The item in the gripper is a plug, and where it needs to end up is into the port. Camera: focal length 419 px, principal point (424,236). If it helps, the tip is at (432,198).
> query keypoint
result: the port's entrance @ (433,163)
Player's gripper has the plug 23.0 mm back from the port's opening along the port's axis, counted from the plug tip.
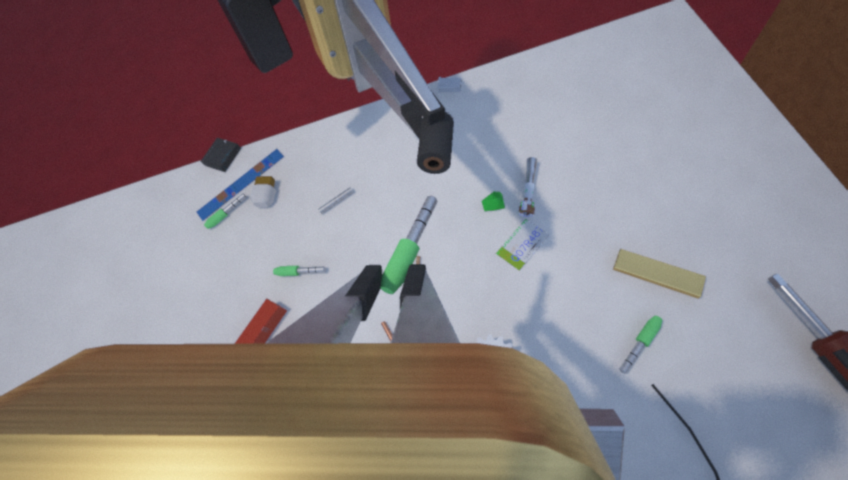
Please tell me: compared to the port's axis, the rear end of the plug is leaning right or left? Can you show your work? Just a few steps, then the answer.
Tip at (432,198)
50 mm back along its center line: (392,279)
If it were straight, that would be at (424,286)
The difference has a component of 32.3 px left
At about 2.14 px/mm, that's 32.3 / 2.14 = 15.1 mm
Its rear end leans asin(15.1 / 50) = 18° that way, so its tip points right
Answer: Left
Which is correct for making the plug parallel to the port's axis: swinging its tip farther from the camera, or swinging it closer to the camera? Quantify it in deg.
1° farther
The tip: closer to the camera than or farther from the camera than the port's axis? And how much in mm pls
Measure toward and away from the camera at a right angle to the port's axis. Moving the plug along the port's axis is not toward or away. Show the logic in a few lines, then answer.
Tip at (432,198), port at (433,163)
Gap along the axis ≈ 23.0 mm
Pushed straight in, it lands at (436,163)
Its miss has a component of 0.3 px closer to the camera
Scale that way ≈ 1.16 px/mm
Offset = 0.3 / 1.16 = 0.3 mm
Answer: 0.3 mm closer
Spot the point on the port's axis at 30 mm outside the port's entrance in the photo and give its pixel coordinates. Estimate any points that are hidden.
(428,209)
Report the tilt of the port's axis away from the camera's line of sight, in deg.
51
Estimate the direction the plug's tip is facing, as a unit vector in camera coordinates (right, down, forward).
[0.39, -0.80, 0.45]
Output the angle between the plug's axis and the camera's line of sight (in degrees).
58
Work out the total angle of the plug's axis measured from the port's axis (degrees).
18
